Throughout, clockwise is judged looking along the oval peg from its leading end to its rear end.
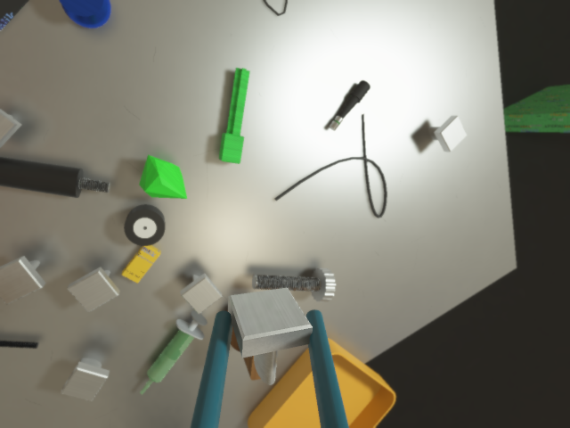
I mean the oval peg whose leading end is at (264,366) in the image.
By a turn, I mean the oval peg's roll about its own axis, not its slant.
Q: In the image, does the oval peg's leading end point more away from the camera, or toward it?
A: away
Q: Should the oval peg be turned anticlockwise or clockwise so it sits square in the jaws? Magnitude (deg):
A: 17° anticlockwise
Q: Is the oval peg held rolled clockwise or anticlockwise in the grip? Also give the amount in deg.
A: 17° clockwise
